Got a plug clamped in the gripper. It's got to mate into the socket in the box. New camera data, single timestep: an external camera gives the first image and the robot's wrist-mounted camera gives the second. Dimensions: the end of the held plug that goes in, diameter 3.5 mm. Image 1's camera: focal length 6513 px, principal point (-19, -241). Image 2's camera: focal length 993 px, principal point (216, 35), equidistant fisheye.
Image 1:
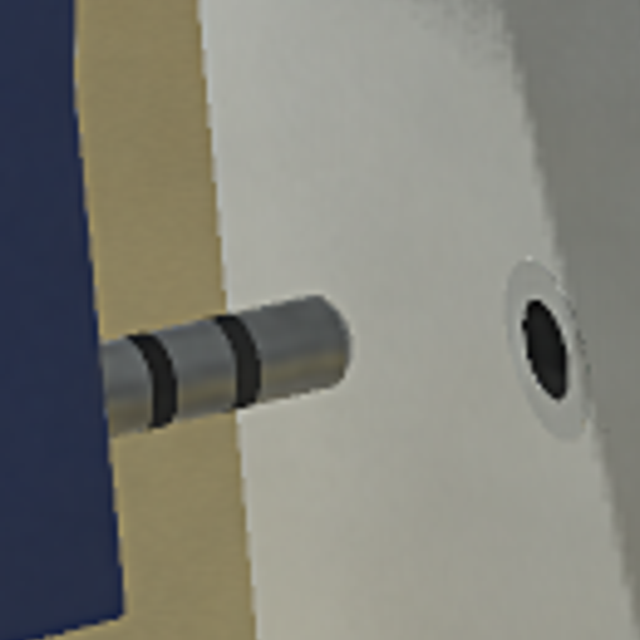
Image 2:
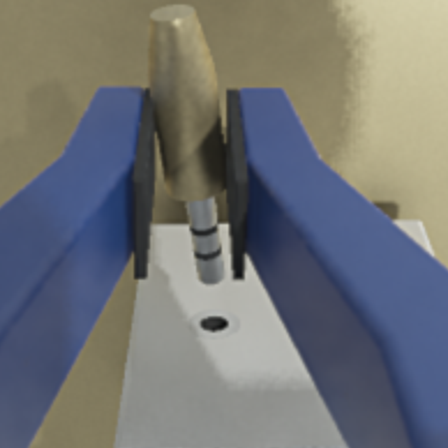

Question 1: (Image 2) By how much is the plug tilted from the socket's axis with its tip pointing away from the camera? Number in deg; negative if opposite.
4
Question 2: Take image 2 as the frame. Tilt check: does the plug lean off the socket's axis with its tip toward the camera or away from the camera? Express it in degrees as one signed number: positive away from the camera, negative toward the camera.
4
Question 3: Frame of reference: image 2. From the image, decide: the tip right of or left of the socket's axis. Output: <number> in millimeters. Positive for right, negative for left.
-0.2
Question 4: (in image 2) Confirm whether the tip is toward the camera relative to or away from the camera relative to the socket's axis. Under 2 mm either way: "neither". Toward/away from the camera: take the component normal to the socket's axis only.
Toward
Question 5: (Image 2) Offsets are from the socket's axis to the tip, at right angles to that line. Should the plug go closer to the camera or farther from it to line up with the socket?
Farther
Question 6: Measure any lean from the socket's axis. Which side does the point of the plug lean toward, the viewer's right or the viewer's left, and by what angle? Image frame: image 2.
The viewer's right, 6°
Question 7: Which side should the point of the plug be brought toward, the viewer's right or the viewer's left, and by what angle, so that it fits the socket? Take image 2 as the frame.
The viewer's left, 6°
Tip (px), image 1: (335, 338)
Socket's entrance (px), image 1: (547, 349)
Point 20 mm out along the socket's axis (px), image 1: (58, 473)
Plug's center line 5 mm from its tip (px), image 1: (218, 364)
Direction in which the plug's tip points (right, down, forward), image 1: [0.88, -0.16, 0.44]
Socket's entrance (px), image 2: (214, 324)
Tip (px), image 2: (212, 279)
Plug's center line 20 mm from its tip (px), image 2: (191, 140)
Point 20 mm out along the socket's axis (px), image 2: (211, 190)
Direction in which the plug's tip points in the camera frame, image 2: [0.12, 0.92, 0.36]
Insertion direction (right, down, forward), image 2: [0.01, 0.95, 0.30]
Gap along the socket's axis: 8.6 mm
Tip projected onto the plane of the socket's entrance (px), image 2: (213, 335)
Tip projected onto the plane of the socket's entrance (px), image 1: (543, 286)
